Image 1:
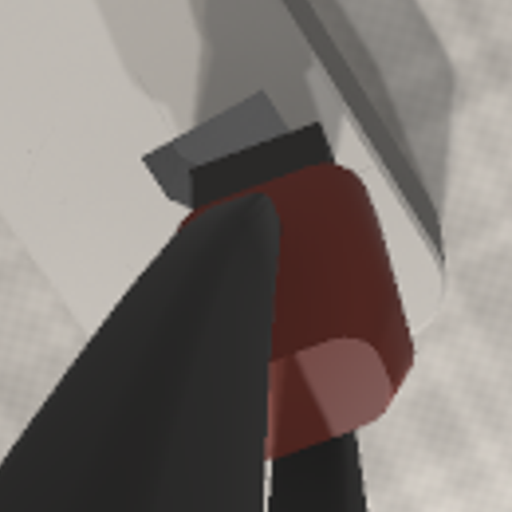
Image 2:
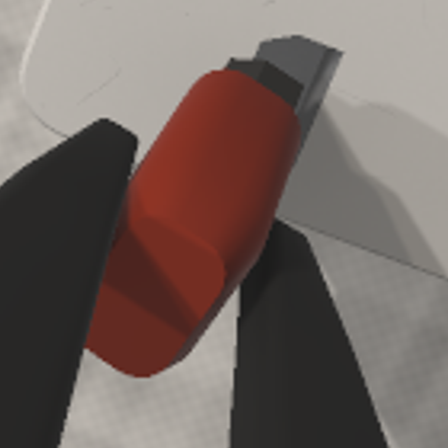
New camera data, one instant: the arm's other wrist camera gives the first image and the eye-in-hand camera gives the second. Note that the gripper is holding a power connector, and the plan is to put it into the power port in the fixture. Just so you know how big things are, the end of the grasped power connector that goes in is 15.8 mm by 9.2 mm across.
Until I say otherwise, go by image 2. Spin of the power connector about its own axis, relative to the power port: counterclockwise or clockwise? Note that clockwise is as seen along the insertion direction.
clockwise
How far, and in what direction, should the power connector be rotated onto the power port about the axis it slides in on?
11 degrees counterclockwise
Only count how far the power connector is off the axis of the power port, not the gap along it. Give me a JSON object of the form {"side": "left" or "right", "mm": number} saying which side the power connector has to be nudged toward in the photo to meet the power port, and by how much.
{"side": "right", "mm": 5.1}
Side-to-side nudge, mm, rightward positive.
5.1 mm
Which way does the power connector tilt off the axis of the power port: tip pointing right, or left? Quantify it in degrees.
right, 9°
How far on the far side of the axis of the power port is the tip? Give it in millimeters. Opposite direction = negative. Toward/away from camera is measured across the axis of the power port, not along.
2.0
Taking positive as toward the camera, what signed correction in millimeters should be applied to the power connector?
+2.0 mm
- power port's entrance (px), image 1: (224,158)
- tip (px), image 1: (268,177)
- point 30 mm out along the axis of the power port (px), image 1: (201,272)
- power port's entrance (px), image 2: (281,96)
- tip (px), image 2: (238,113)
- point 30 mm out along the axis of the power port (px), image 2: (279,211)
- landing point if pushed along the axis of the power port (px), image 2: (239,109)
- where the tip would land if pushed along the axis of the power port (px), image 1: (269,173)
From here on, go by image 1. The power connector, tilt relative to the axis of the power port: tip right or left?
left
